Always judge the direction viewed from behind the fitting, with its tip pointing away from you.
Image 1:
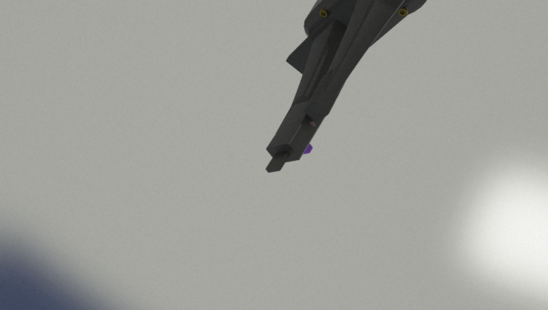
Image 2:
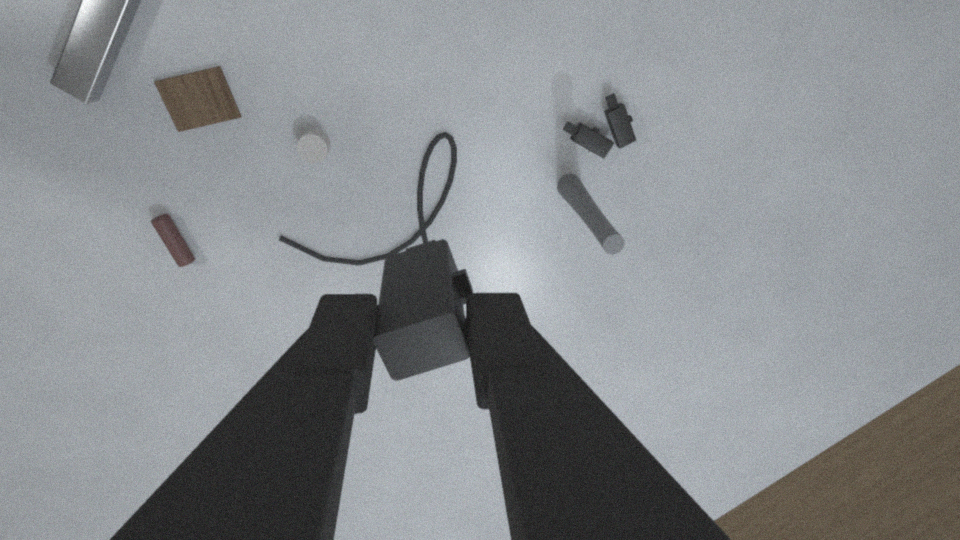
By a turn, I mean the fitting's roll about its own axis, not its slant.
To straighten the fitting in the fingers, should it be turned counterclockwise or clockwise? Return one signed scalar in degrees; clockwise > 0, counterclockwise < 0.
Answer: 20
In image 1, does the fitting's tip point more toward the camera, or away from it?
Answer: toward
